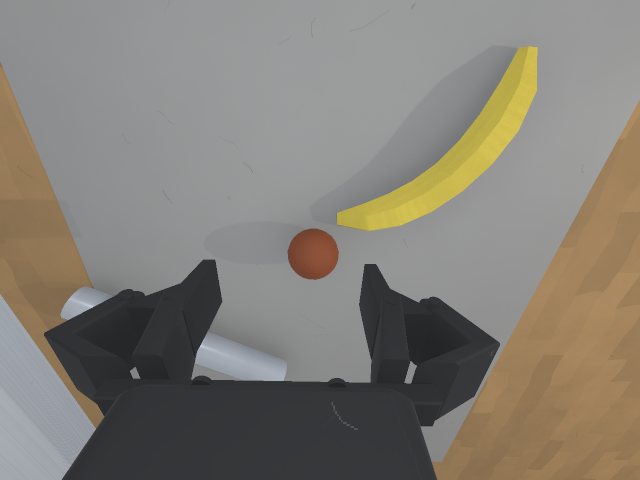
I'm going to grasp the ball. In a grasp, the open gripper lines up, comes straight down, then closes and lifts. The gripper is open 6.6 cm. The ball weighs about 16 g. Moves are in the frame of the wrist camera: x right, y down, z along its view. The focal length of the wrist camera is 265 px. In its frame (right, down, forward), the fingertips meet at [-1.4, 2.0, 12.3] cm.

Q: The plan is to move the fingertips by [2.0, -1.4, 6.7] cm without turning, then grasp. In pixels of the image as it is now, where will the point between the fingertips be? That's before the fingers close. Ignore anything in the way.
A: [328, 248]

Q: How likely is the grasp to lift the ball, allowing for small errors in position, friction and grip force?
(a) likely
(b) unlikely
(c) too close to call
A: a

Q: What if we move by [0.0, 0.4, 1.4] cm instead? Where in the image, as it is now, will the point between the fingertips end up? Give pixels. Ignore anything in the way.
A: [293, 287]
